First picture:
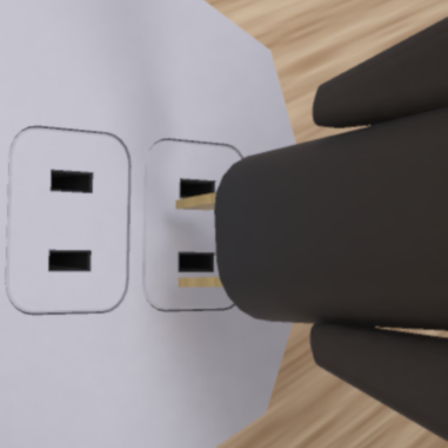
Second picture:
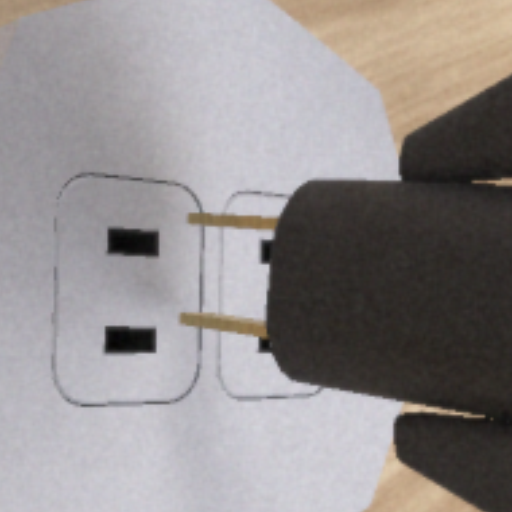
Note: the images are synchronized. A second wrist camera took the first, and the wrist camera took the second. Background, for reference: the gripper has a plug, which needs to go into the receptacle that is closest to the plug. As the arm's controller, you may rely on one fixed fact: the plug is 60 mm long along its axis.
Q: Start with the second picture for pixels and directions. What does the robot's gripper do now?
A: Tilt the plug's back end 5 deg up in the image and 9 deg toward the camera, pivoting on its tip. Shift the plug 2.8 mm down in the image and 6.4 mm toward the camera. Then push it straight in.

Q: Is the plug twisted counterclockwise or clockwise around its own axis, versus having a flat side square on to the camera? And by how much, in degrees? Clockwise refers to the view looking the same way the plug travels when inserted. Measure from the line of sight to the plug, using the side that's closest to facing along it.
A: Counterclockwise, 2 deg
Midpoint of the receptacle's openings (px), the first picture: (197, 225)
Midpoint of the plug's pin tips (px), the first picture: (192, 243)
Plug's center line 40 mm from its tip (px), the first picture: (387, 225)
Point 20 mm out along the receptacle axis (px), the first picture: (290, 227)
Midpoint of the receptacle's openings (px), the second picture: (132, 291)
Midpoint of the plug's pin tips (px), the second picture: (197, 268)
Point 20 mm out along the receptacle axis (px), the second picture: (233, 291)
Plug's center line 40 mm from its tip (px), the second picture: (478, 299)
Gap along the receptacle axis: 5.7 mm
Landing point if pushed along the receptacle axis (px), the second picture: (171, 269)
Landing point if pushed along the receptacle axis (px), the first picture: (168, 242)

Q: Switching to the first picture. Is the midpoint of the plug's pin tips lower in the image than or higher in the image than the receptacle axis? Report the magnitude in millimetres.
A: Lower, 3.1 mm

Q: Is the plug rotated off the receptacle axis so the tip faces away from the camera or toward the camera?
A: Away

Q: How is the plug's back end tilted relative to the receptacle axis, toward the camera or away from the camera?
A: Toward
